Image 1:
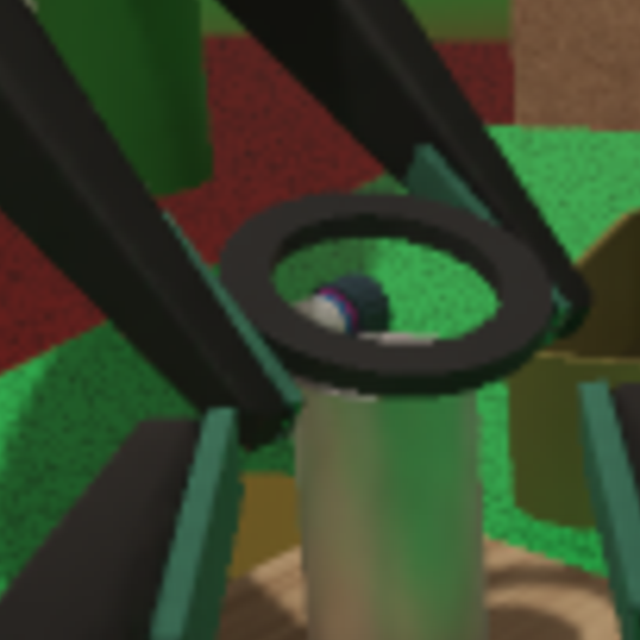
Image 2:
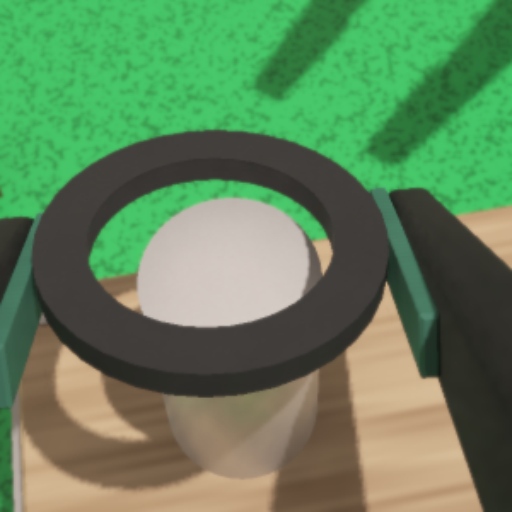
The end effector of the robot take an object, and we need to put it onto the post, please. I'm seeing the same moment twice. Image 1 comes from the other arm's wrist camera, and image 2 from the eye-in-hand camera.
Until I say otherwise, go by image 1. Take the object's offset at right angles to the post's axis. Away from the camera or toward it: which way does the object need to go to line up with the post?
toward
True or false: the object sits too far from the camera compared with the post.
True
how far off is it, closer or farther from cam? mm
farther, 2 mm
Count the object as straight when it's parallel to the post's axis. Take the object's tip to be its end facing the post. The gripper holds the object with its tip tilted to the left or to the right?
The tip is tilted to the left.
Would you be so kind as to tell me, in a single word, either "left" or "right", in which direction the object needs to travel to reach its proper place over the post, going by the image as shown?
left
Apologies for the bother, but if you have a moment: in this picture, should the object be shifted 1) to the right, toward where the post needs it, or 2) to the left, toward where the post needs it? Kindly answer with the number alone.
2
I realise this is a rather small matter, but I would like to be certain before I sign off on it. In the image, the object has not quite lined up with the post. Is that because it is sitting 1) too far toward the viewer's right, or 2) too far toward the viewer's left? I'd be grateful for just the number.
1
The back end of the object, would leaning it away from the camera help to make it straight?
Yes
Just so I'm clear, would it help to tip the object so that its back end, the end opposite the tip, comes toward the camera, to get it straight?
No
